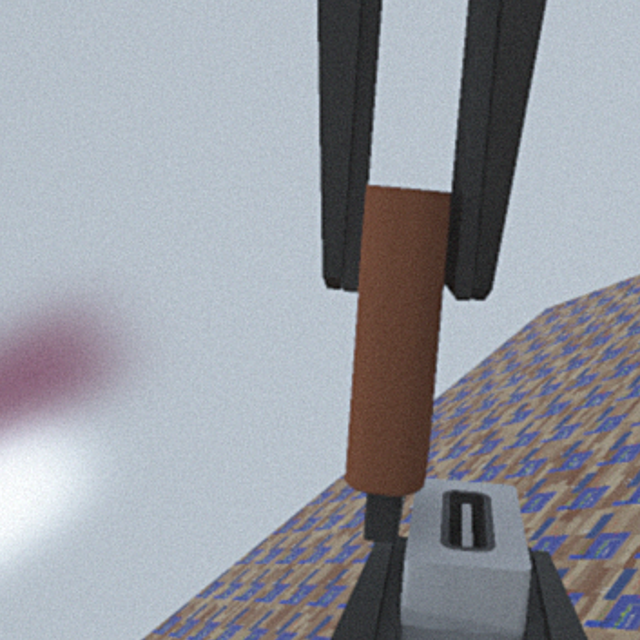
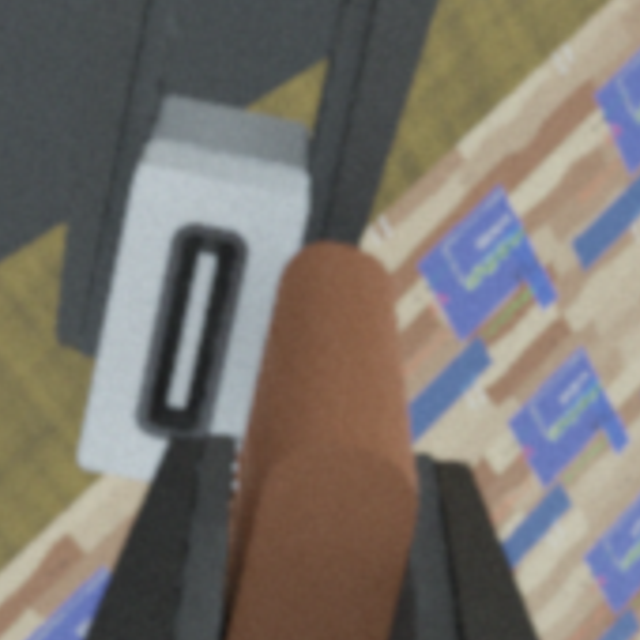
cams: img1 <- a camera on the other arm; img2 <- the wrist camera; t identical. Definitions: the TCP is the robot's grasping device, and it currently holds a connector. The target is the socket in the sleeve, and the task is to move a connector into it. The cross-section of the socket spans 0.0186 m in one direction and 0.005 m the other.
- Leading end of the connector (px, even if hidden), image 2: (315, 344)
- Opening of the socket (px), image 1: (467, 518)
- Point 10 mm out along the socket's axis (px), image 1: (474, 447)
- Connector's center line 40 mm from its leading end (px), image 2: (312, 590)
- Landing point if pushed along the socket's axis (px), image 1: (386, 515)
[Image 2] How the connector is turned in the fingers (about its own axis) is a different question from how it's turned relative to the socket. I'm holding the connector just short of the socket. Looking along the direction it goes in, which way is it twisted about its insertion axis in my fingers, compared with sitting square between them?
Clockwise
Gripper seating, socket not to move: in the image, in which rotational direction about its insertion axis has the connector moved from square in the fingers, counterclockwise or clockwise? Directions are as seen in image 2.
Clockwise
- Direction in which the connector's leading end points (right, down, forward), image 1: [-0.09, 0.99, 0.13]
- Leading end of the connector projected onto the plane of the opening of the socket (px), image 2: (315, 344)
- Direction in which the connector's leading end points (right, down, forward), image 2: [-0.02, -0.17, 0.99]
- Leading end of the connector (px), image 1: (386, 514)
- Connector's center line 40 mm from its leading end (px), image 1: (410, 217)
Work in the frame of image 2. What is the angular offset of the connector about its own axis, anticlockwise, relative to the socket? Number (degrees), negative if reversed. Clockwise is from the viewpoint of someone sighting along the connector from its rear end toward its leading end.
0
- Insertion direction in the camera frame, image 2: [-0.01, -0.17, 0.99]
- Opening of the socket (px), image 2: (191, 334)
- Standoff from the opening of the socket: 0.1 mm
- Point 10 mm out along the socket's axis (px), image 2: (181, 382)
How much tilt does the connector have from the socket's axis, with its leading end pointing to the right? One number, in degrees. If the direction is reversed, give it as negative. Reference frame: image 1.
0
